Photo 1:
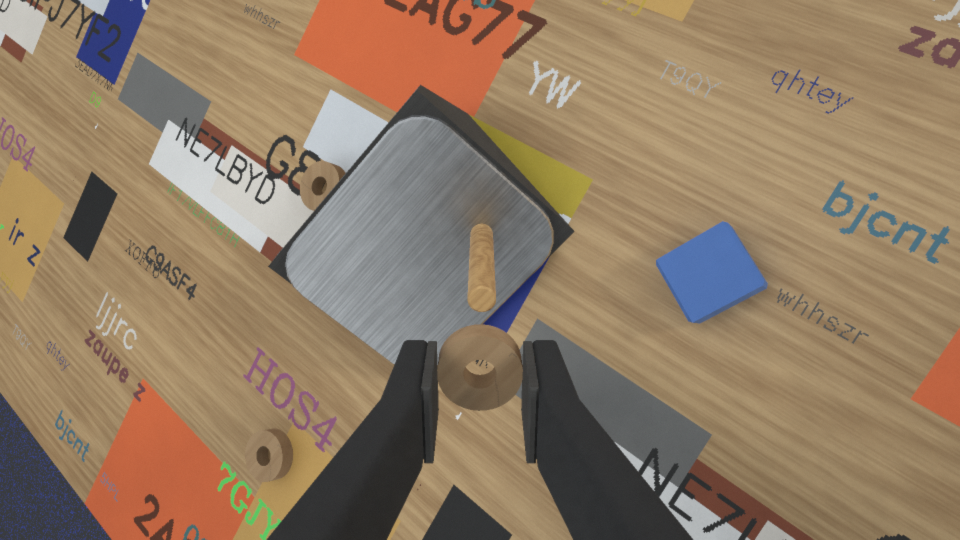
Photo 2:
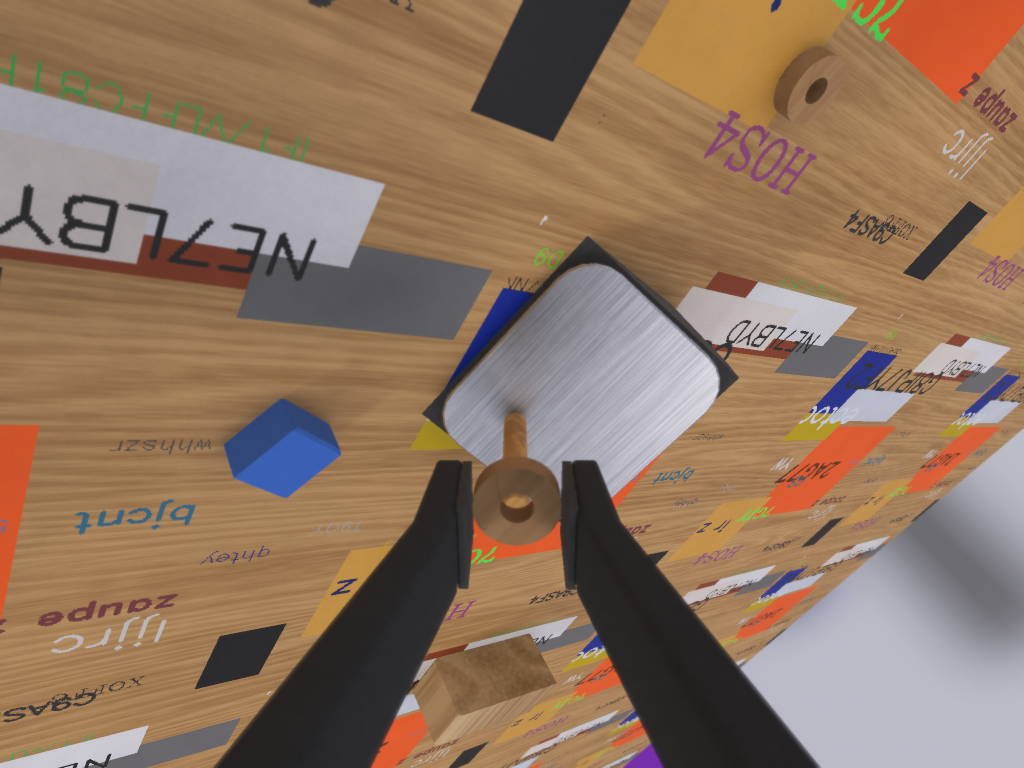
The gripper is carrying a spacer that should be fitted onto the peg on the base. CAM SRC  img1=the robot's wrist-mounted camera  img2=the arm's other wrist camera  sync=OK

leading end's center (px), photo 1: x=480, y=360
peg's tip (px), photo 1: x=481, y=300
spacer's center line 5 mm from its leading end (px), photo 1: x=479, y=372
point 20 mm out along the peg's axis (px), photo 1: x=481, y=341
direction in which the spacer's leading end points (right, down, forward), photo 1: [0.00, -0.38, 0.93]
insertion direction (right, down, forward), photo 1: [0.00, -0.38, 0.93]
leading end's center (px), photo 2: x=516, y=493
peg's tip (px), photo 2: x=515, y=507
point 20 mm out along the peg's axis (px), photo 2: x=515, y=559
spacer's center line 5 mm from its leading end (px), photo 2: x=517, y=506
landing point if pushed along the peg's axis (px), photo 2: x=516, y=469
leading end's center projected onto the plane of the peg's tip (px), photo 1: x=480, y=338
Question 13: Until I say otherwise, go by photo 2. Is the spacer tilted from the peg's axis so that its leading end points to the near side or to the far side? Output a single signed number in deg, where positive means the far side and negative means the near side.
-0.1
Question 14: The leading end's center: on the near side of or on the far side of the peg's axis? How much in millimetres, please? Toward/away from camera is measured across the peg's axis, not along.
10.1 mm to the near side
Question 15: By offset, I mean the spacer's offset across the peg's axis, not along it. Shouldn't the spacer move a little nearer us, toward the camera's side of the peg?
No
